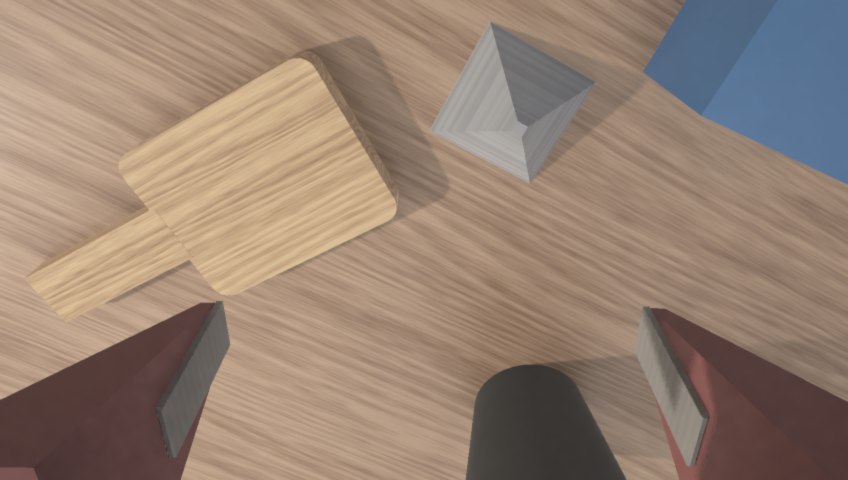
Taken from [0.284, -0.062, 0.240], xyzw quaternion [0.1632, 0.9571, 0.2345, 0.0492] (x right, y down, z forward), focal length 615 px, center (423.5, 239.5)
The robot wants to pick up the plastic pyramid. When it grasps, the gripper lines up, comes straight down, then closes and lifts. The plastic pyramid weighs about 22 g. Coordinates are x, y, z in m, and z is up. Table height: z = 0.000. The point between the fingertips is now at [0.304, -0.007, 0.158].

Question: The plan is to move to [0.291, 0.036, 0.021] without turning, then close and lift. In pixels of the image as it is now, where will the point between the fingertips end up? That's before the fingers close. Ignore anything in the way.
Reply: [503, 194]

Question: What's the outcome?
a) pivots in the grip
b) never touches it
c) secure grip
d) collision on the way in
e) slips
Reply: b
